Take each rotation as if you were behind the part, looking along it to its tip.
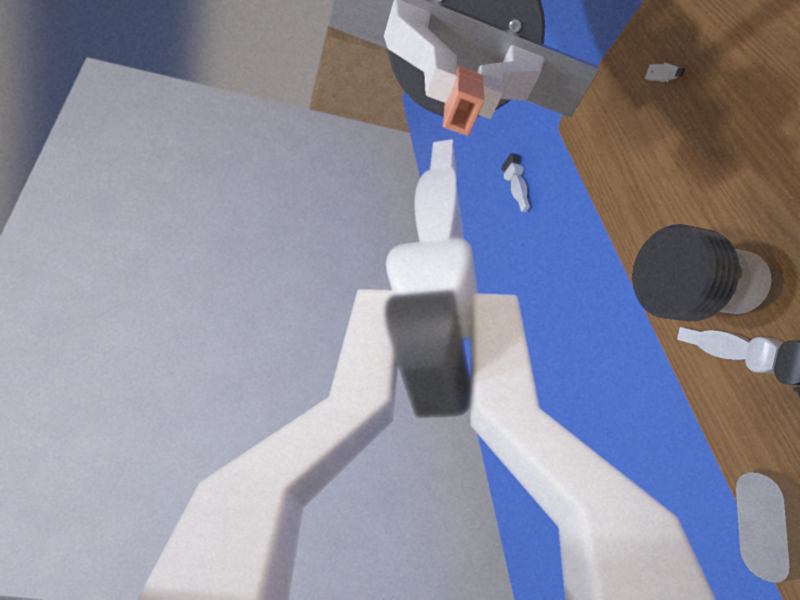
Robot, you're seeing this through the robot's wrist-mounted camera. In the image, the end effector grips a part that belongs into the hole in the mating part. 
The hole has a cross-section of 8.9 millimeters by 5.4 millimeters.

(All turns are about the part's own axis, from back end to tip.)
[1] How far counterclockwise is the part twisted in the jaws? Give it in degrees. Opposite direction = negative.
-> 11
